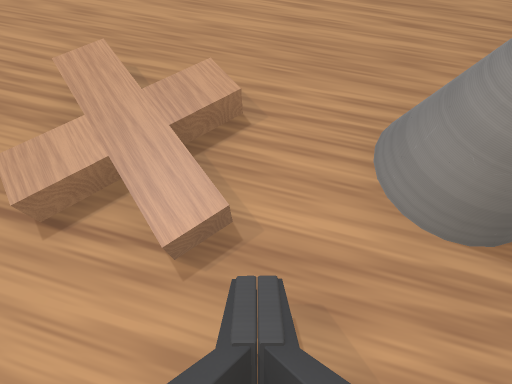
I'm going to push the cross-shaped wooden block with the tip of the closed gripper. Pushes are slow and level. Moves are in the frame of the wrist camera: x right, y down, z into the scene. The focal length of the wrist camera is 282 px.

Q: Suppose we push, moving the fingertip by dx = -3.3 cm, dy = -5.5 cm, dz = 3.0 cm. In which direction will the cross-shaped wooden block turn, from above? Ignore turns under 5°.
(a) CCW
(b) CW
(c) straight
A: a
